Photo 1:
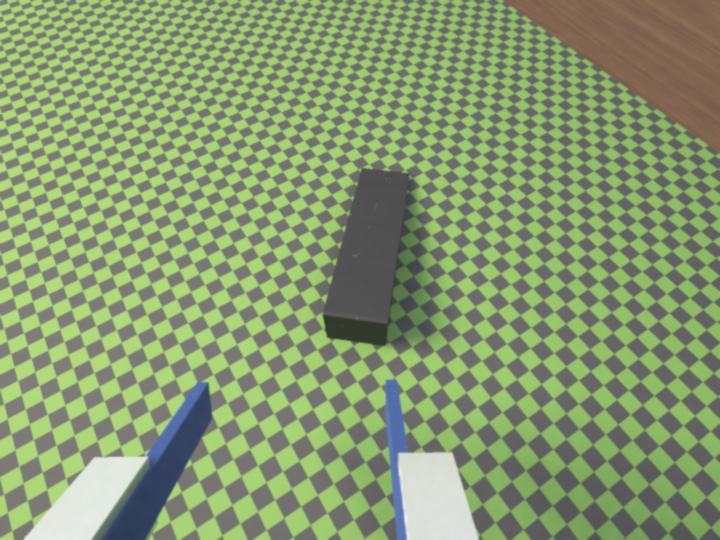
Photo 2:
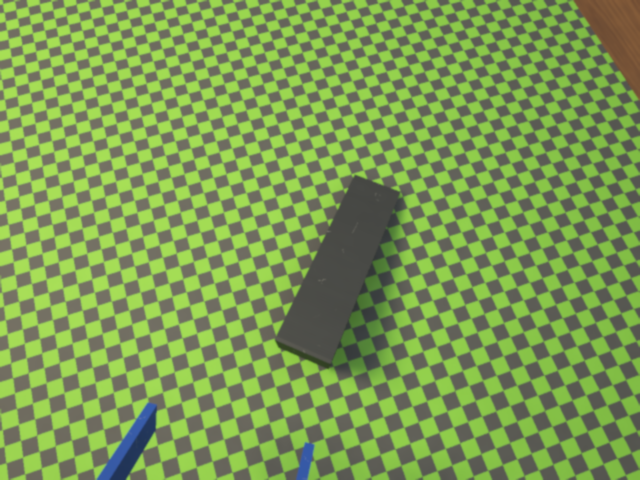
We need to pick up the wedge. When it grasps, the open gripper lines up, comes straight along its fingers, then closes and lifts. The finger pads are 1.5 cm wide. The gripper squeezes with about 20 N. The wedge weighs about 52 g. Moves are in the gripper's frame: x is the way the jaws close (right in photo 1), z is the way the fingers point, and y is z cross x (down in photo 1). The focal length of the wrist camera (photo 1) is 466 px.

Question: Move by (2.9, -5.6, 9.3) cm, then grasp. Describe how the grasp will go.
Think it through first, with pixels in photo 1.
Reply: Open fingertips: (309, 213) and (429, 211)
Their height above the table: 3.0 cm
Way in: clear.
Between the pads: nothing. They close 1.0 cm to the side of it.
Answer: The fingers miss it, and close on air.

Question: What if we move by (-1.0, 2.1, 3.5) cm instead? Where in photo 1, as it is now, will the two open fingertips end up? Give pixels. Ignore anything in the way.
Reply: (218, 399) and (359, 397)

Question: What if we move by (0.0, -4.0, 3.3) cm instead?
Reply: (226, 270) and (380, 268)

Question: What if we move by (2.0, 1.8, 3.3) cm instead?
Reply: (283, 396) and (427, 394)

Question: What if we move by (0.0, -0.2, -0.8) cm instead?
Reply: (203, 404) and (386, 402)
